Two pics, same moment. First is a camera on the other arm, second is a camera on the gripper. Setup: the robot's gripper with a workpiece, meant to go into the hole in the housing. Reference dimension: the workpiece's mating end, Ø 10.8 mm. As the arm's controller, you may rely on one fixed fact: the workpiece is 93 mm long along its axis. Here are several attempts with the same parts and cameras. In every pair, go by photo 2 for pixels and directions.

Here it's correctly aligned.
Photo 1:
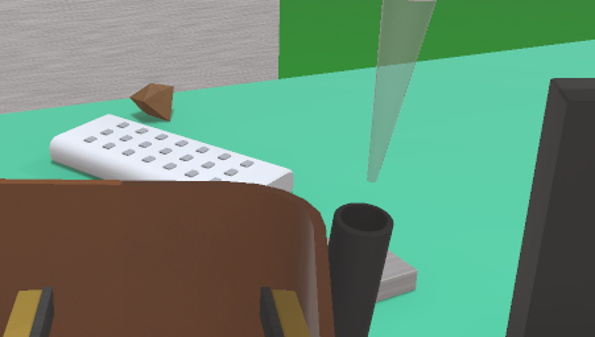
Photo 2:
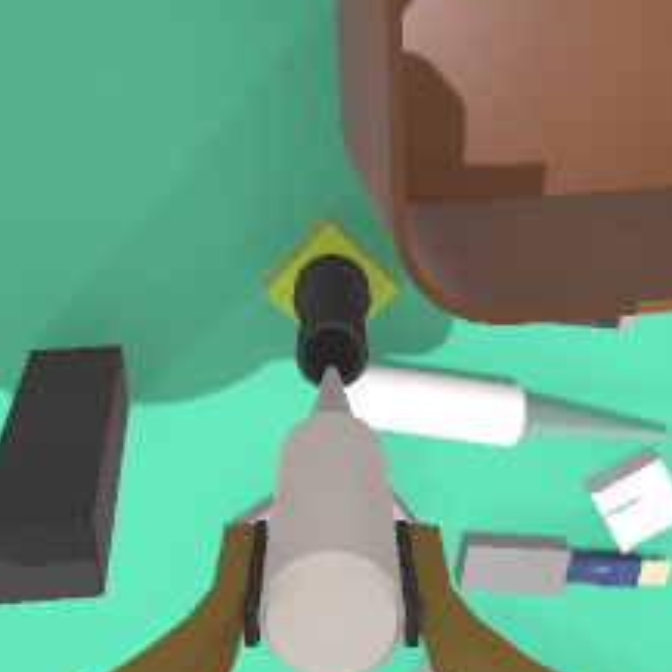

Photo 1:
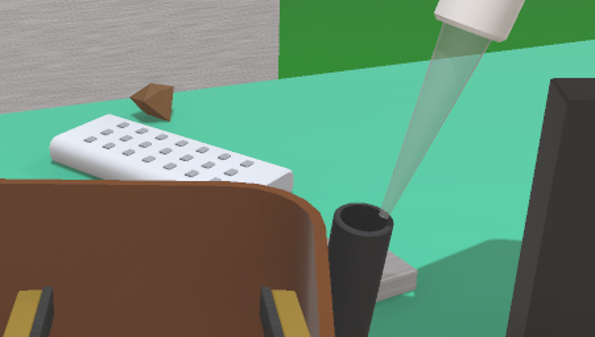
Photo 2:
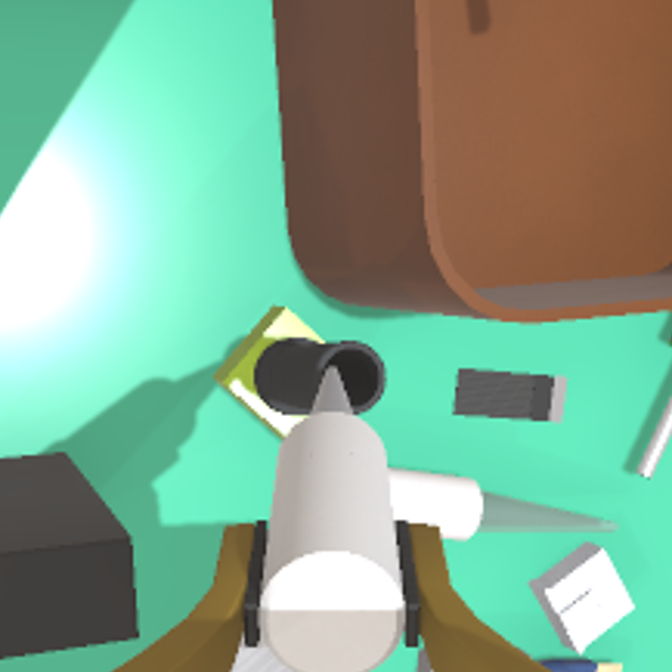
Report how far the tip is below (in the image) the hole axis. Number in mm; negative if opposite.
-1.2

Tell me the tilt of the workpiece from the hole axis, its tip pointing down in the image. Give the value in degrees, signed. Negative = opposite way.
-17

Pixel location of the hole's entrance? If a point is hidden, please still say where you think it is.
(351, 378)
